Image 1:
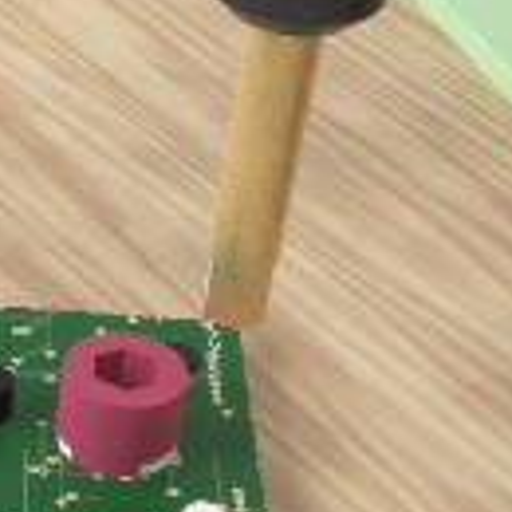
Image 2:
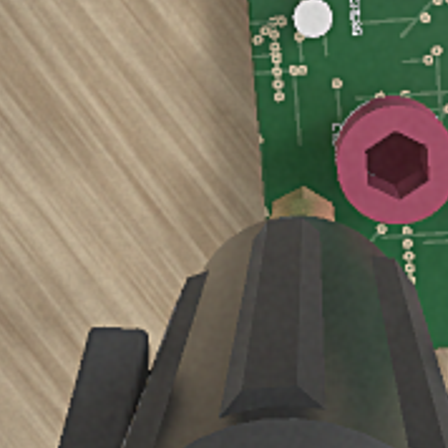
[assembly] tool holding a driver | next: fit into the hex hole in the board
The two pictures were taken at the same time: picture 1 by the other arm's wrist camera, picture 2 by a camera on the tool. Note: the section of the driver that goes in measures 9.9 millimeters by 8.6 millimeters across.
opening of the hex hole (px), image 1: (126, 369)
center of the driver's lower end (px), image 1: (232, 312)
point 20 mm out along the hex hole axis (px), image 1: (144, 254)
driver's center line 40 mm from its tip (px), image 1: (280, 65)
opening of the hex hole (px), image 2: (397, 165)
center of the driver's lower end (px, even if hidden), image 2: (302, 218)
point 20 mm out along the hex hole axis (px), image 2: (407, 191)
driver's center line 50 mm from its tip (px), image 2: (299, 320)
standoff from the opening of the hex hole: 7.5 mm
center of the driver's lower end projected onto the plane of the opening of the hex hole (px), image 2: (302, 208)
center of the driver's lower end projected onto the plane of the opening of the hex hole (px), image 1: (224, 354)
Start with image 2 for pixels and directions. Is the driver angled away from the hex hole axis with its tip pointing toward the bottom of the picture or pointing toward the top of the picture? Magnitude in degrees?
0.0°
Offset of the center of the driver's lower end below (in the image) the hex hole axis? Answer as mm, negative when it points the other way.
6.7
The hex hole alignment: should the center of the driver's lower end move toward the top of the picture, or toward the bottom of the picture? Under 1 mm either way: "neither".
up
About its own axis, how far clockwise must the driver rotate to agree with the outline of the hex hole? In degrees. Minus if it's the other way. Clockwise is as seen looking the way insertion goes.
-6.1
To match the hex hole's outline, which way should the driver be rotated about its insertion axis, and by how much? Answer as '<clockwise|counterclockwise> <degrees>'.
counterclockwise 6.1
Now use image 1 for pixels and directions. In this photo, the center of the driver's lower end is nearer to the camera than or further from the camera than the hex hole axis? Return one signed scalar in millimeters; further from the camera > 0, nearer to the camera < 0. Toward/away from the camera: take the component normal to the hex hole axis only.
7.7
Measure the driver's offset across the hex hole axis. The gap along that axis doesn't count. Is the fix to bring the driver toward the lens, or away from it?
Toward the lens, 7.7 mm.
